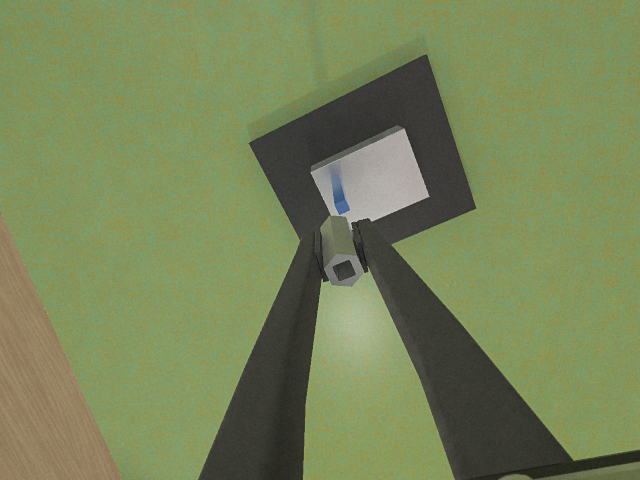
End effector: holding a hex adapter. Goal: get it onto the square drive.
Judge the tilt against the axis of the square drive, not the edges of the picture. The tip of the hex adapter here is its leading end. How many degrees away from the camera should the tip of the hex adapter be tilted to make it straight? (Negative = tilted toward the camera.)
1.6°
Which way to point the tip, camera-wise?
Away from the camera.
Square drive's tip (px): (342, 207)
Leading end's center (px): (336, 228)
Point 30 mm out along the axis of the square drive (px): (346, 227)
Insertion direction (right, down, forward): [0.00, -0.38, 0.93]
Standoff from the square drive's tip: 25.6 mm
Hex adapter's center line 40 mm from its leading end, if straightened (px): (341, 268)
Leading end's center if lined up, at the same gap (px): (345, 224)
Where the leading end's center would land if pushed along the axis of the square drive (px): (333, 211)
